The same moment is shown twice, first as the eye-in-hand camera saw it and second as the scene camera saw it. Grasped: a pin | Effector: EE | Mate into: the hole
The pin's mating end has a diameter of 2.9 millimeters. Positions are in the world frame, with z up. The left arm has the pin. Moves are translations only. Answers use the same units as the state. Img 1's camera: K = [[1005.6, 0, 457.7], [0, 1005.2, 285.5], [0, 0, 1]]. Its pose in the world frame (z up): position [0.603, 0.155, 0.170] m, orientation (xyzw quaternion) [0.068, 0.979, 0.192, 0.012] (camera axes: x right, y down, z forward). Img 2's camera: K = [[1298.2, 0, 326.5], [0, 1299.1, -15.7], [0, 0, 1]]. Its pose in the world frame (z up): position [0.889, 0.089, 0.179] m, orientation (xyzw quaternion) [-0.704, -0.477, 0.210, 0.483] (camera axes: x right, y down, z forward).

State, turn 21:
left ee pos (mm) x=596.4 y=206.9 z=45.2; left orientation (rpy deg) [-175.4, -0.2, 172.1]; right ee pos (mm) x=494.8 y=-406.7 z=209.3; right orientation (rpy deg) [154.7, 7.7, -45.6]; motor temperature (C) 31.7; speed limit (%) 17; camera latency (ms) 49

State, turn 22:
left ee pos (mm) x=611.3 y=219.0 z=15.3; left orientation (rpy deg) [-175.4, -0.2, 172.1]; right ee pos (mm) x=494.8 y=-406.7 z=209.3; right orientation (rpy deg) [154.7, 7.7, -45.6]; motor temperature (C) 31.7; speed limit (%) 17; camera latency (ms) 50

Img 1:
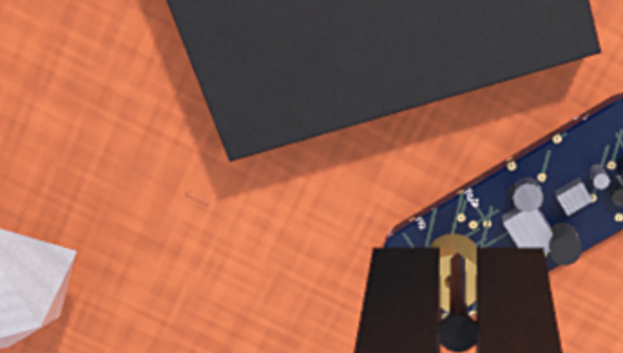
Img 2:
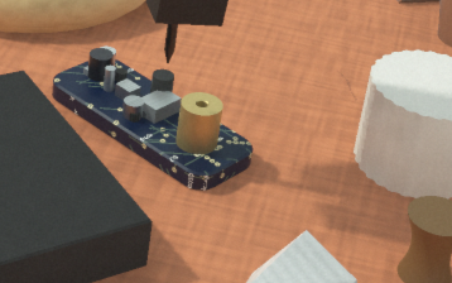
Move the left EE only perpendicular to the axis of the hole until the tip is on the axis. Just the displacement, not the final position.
x=2.4 y=10.9 z=0.0
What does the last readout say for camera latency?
50 ms
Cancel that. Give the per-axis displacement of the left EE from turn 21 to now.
x=14.9 y=12.1 z=-29.9
